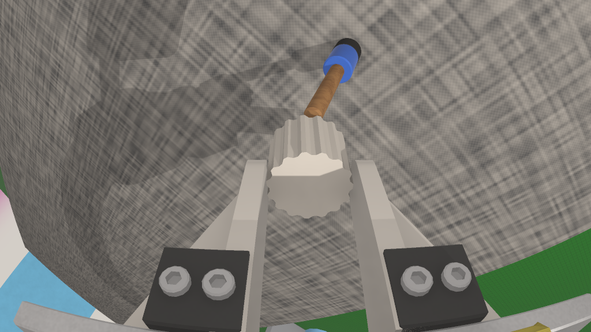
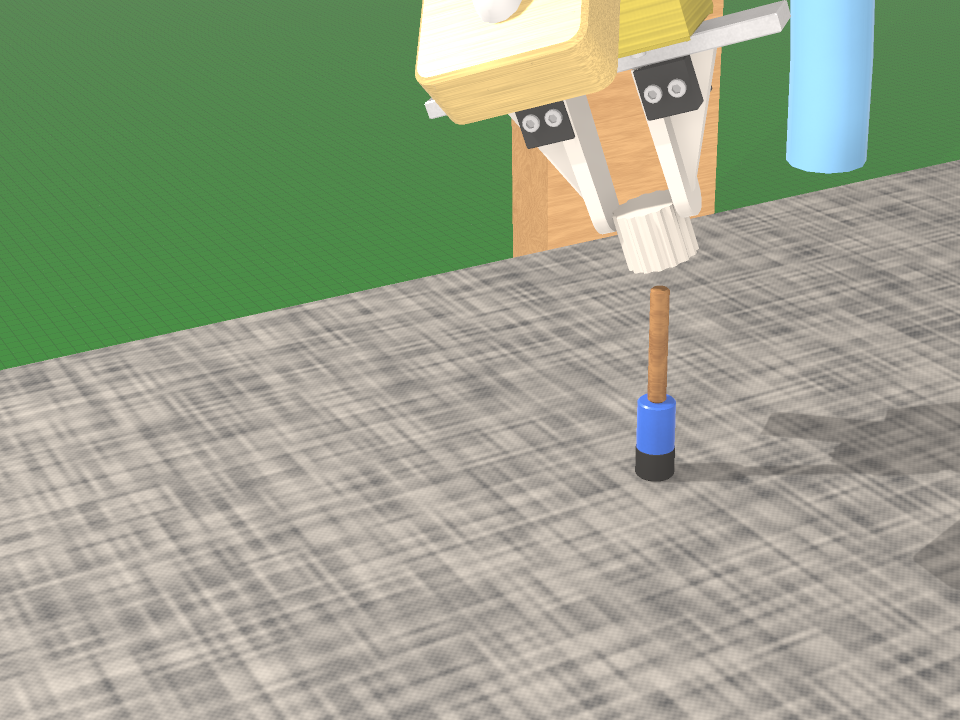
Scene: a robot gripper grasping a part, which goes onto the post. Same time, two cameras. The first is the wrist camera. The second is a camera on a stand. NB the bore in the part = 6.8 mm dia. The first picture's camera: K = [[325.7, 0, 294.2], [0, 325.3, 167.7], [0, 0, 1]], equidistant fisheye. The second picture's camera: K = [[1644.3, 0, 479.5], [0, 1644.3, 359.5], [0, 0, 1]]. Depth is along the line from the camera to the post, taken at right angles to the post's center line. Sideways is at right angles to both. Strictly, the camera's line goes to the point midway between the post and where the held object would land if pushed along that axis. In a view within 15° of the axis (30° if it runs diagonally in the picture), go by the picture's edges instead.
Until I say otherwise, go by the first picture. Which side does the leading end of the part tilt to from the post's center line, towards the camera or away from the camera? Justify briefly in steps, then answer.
Leading end at (307, 147)
10 mm back along its center line: (308, 166)
If it were straight, that would be at (298, 166)
The difference has a component of 3.7 px towards the camera
At about 2.45 px/mm, that's 3.7 / 2.45 = 1.5 mm
Its back end leans asin(1.5 / 10) = 9° that way, so its leading end points away from the camera
Final answer: away
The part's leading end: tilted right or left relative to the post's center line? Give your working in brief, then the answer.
Leading end at (307, 147)
10 mm back along its center line: (308, 166)
If it were straight, that would be at (298, 166)
The difference has a component of 9.0 px right
At about 3.33 px/mm, that's 9.0 / 3.33 = 2.7 mm
Its back end leans asin(2.7 / 10) = 16° that way, so its leading end points left
Final answer: left
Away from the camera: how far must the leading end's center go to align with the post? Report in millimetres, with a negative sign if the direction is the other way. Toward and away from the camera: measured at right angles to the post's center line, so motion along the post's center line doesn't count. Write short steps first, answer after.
The first picture: leading end at (307, 147), post at (312, 116)
The second picture: leading end at (663, 258), post at (660, 288)
Let g be the gap along the axis, d the offset away from the first picture's camera, and s the offset to the right in the first picture
s ≈ 3.2 mm
In the first picture it looks 9.6 mm out along the axis: 0.56 g + 0.83 d - 0.02 s = 9.6
In the second picture it looks 10.2 mm out along the axis: 0.93 g + 0.31 d + 0.21 s = 10.2
Solving: g = 8.2 mm, d = 6.1 mm
Final answer: -6.1
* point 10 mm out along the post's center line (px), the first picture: (303, 132)
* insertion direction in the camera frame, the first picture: [0.31, -0.62, 0.72]
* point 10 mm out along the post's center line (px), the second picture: (661, 260)
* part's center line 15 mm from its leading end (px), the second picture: (650, 217)
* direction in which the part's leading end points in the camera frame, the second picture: [0.32, 0.88, 0.34]
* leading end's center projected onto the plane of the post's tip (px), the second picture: (662, 280)
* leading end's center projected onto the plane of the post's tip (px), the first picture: (314, 134)
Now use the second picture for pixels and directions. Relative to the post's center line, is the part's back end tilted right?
no
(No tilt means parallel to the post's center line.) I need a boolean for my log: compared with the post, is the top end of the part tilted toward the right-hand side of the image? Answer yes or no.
no
